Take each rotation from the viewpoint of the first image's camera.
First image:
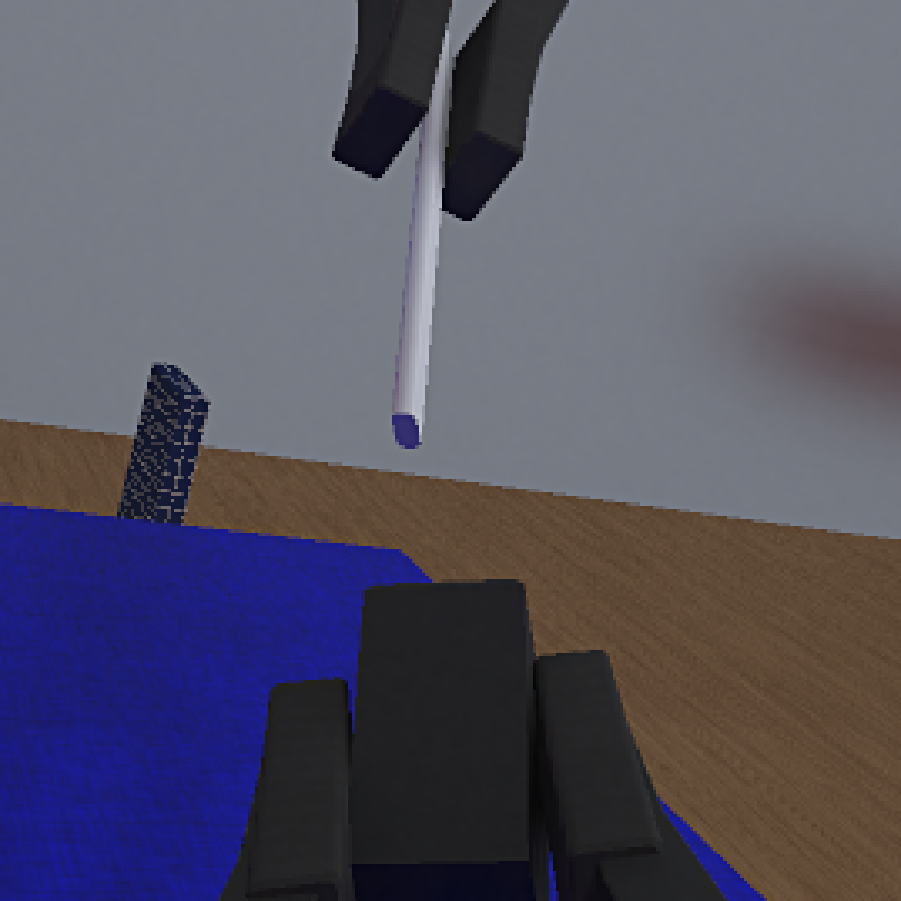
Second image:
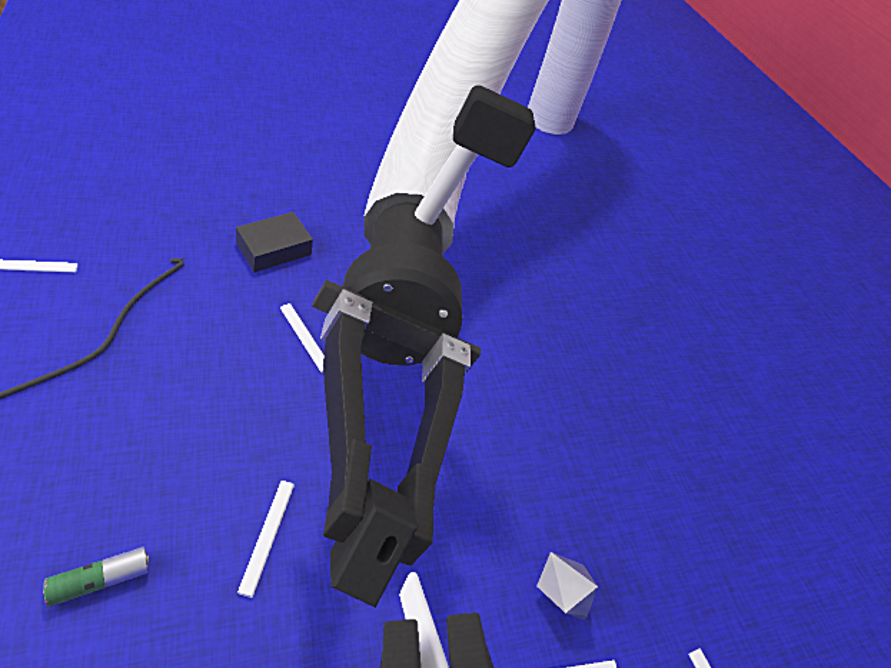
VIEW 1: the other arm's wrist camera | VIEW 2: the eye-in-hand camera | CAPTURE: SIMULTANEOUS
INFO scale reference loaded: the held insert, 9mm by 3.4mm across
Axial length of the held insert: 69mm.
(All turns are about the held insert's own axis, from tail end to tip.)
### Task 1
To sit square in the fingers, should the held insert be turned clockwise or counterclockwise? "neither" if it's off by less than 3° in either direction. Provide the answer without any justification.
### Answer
Clockwise

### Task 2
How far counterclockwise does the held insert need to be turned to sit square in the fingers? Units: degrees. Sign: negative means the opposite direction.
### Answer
-32
